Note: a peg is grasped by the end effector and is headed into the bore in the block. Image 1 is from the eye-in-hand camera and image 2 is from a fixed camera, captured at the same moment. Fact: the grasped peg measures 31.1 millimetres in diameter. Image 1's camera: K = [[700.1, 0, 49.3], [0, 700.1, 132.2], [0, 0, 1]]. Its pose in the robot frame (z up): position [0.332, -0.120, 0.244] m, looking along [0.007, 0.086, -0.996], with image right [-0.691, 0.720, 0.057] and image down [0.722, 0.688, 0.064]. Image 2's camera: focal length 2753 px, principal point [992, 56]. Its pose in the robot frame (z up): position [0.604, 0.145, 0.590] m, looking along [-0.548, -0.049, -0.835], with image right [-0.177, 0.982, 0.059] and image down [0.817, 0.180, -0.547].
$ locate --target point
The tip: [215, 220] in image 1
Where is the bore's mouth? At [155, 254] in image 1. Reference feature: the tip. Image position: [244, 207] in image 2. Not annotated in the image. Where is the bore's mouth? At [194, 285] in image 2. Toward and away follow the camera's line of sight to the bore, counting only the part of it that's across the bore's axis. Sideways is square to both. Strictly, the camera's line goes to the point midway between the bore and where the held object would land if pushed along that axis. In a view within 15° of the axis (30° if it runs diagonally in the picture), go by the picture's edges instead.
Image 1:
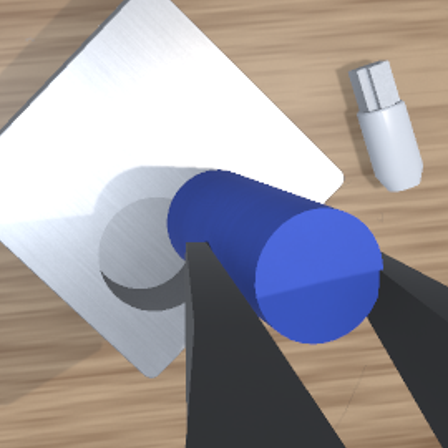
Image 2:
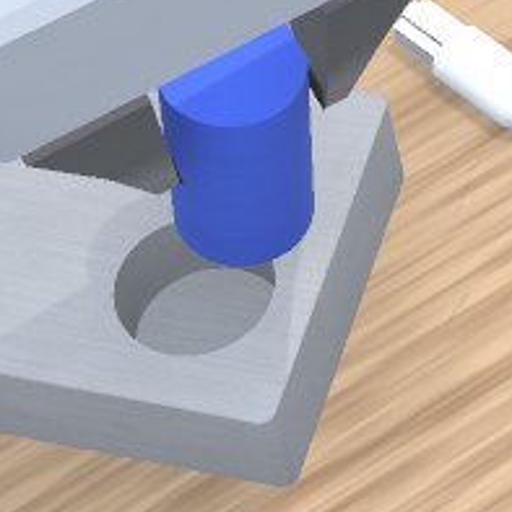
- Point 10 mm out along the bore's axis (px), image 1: [162, 262]
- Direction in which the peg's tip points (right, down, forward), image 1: [-0.17, -0.10, 0.98]
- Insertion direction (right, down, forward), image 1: [-0.06, -0.06, 1.00]
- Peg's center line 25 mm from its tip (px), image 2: [239, 148]
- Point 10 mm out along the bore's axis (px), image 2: [186, 264]
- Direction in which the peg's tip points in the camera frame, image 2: [-0.17, 0.57, 0.80]
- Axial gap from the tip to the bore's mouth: 0.0029 m
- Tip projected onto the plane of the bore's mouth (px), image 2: [246, 214]
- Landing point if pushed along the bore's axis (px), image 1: [213, 218]
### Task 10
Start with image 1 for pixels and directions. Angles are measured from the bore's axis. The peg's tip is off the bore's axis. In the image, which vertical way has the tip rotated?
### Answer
Up
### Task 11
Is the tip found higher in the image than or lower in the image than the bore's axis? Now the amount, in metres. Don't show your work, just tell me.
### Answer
0.0110 m higher
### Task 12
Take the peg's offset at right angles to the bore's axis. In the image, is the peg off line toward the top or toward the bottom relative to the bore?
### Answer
Toward the top
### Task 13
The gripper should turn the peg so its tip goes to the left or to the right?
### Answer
So the tip goes to the right.
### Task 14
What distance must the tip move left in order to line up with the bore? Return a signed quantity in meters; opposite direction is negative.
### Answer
0.0177
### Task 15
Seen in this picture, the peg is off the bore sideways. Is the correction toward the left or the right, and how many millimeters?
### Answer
Toward the left, 17.7 mm
